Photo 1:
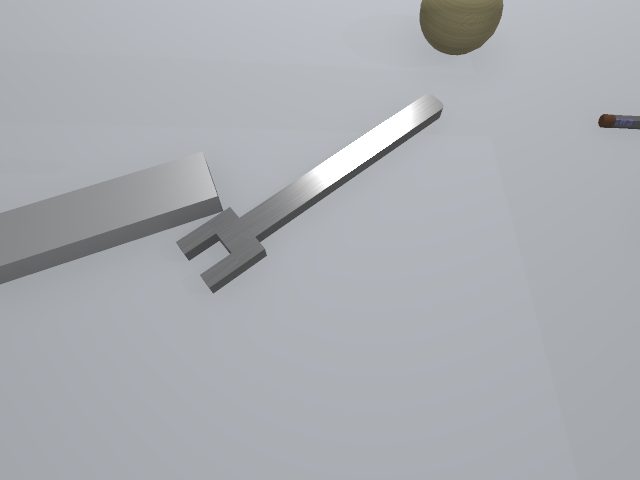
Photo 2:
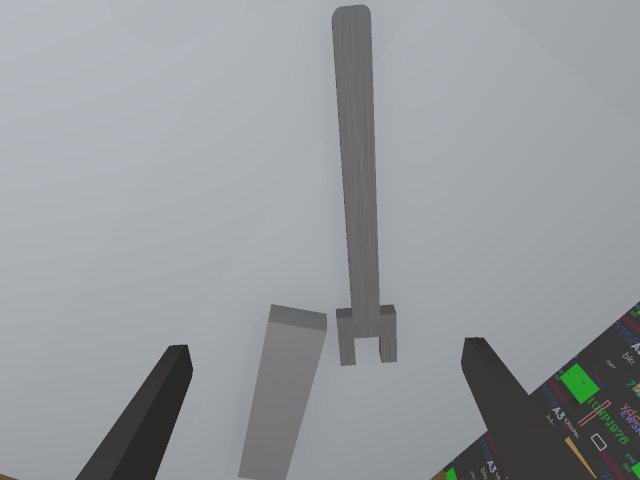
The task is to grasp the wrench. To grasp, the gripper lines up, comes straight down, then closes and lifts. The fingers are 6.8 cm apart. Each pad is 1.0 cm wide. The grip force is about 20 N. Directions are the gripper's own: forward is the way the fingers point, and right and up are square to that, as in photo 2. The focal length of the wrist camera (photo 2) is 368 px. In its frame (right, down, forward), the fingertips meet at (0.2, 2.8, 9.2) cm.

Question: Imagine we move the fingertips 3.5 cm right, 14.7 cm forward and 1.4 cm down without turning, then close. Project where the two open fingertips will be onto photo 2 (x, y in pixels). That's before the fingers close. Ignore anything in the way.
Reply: (323, 207) and (432, 204)

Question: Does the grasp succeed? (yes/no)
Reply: yes

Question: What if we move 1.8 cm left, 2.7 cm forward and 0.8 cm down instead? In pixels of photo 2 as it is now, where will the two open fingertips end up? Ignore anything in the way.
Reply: (164, 318) and (373, 313)

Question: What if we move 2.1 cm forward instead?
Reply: (212, 307) and (437, 301)

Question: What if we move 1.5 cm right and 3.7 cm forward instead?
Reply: (269, 278) and (469, 273)

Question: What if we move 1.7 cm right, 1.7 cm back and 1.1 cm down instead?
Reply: (249, 451) and (560, 443)
